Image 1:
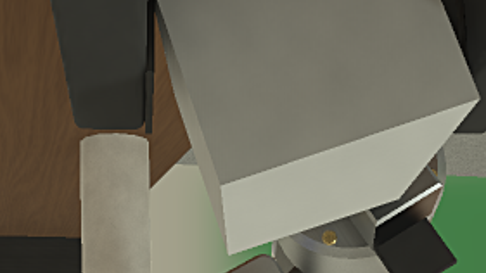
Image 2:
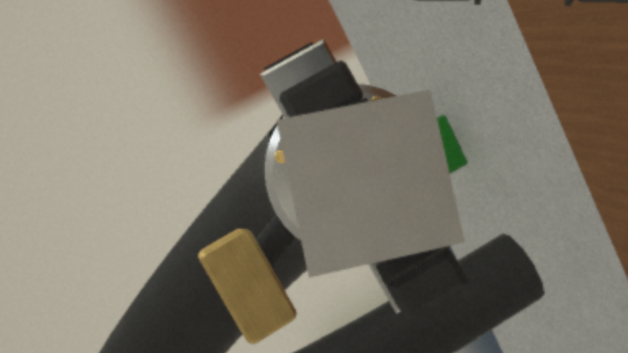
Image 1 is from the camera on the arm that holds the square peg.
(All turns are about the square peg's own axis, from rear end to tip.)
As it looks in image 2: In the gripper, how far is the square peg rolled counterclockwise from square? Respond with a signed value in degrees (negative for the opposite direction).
-18.0

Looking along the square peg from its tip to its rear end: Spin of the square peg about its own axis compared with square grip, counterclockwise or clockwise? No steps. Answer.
Clockwise

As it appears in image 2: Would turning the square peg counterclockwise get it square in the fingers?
Yes

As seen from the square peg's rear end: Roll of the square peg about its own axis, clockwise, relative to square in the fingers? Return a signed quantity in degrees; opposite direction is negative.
-18.0
